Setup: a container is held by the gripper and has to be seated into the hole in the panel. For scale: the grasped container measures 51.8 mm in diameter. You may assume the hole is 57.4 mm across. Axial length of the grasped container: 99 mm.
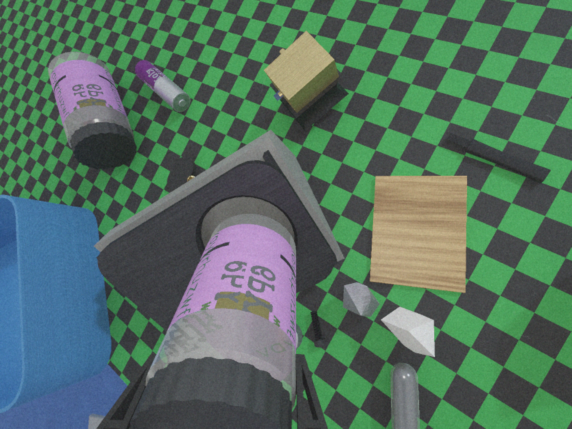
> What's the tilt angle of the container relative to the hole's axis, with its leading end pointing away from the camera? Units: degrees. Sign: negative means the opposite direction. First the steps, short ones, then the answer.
Leading end at (253,249)
50 mm back along its center line: (238,315)
If it were straight, that would be at (241,313)
The difference has a component of 2.5 px away from the camera
At about 1.58 px/mm, that's 2.5 / 1.58 = 1.6 mm
Its tail end leans asin(1.6 / 50) = 2° that way, so its leading end points towards the camera
=> -2
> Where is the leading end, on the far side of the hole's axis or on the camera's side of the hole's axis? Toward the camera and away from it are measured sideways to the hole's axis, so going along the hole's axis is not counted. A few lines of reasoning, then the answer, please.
Leading end at (253,249), hole at (246,241)
Gap along the axis ≈ 1.4 mm
Pushed straight in, it lands at (253,248)
Its miss has a component of 5.0 px away from the camera
Scale that way ≈ 1.37 px/mm
Offset = 5.0 / 1.37 = 3.6 mm
=> Far side
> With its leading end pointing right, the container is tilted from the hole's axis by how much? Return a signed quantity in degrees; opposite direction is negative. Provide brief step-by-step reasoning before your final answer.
Leading end at (253,249)
50 mm back along its center line: (238,315)
If it were straight, that would be at (241,313)
The difference has a component of 2.7 px left
At about 2.23 px/mm, that's 2.7 / 2.23 = 1.2 mm
Its tail end leans asin(1.2 / 50) = 1° that way, so its leading end points right
=> 1
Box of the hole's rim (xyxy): [198, 198, 294, 278]
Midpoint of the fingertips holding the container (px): (228,360)
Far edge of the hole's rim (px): (240,277)
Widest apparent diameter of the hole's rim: 96 px
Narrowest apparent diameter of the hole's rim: 79 px
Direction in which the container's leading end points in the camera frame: [0.03, -0.49, 0.87]
